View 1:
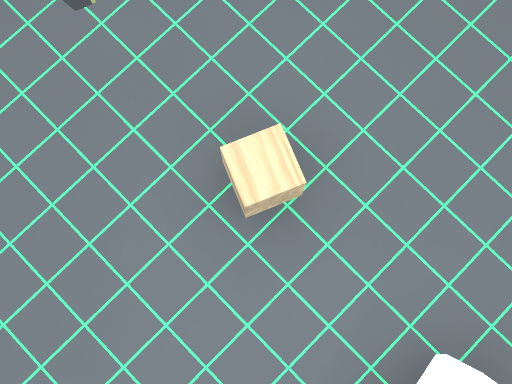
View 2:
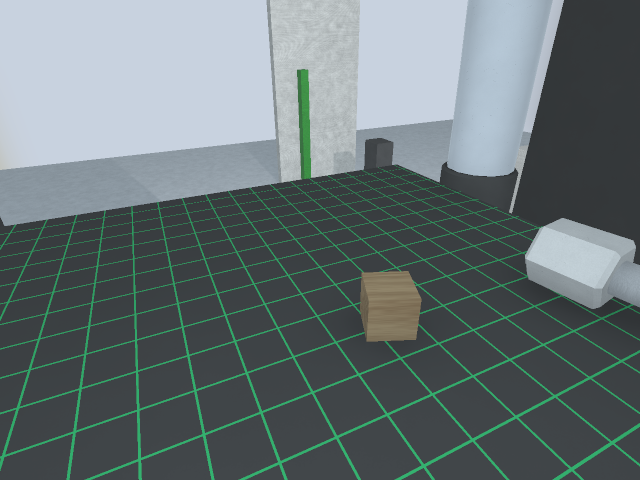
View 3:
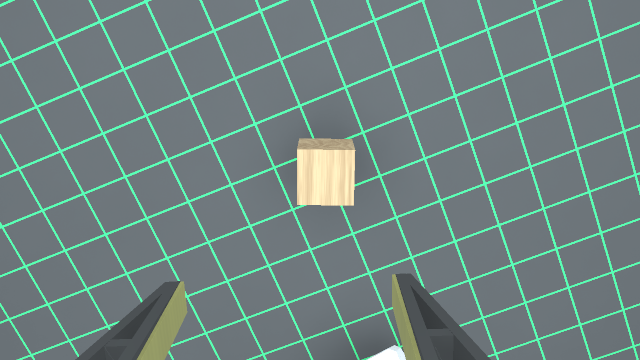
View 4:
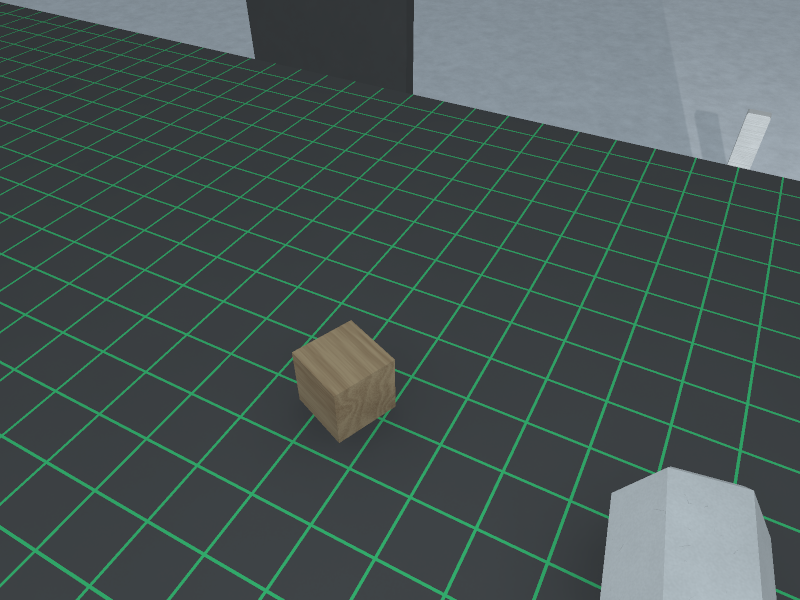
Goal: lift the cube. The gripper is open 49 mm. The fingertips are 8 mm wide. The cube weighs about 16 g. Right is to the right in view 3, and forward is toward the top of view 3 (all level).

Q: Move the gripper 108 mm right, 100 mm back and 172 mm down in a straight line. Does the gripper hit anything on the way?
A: No.
